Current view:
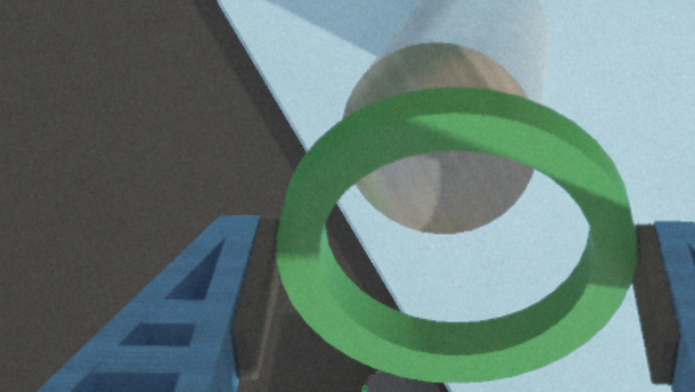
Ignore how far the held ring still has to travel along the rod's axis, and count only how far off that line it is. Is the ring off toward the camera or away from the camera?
away from the camera
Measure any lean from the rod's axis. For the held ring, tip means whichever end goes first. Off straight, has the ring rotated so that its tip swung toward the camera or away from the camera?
Toward the camera
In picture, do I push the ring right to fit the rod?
No
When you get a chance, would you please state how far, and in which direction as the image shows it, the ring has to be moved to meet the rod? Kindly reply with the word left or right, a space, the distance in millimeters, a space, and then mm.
left 4.6 mm
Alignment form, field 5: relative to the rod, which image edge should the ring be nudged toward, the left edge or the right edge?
Left edge
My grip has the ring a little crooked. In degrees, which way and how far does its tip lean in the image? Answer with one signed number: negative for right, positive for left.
11°
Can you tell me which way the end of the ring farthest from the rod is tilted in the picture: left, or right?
Right
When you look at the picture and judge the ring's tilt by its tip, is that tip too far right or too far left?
The tip is too far left.
